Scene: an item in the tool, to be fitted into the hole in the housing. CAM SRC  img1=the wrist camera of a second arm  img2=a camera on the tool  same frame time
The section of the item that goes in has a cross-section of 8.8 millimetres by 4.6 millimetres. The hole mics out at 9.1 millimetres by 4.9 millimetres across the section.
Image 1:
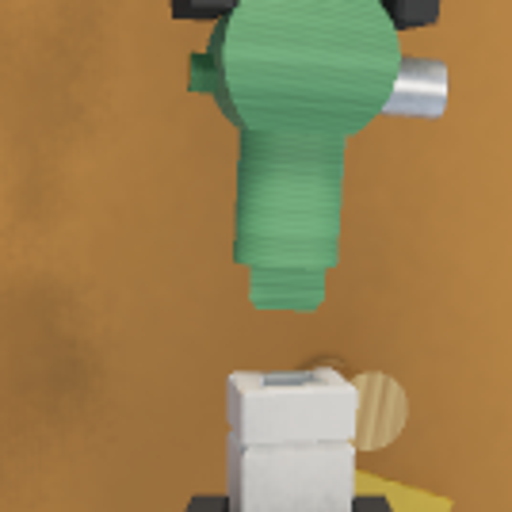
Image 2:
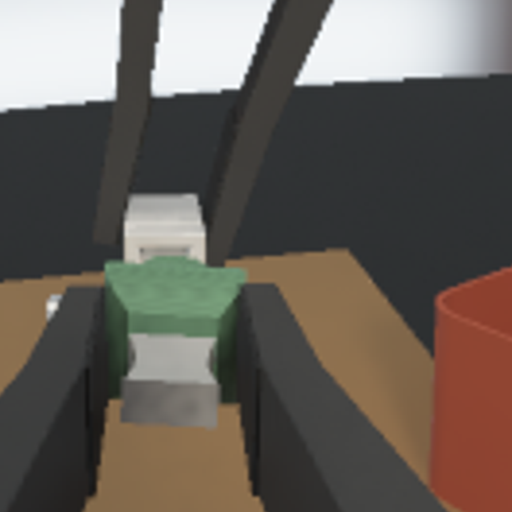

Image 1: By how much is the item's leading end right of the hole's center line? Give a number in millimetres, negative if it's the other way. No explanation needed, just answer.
-1.2
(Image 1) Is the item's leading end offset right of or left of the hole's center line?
Left
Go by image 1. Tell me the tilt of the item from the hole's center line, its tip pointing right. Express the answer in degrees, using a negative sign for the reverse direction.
-2
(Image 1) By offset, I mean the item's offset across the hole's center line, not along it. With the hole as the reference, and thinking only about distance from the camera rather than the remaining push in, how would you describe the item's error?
Closer to the camera than the target
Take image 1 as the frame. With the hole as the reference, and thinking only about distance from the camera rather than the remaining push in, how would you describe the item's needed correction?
Further from the camera
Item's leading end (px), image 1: (282, 307)
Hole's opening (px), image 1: (291, 379)
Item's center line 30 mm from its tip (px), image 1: (297, 52)
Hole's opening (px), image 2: (164, 261)
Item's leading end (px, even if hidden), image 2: (174, 272)
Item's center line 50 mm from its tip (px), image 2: (170, 394)
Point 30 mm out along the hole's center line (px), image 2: (169, 318)
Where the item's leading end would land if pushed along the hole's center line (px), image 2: (173, 257)
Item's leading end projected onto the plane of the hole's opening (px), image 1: (281, 381)
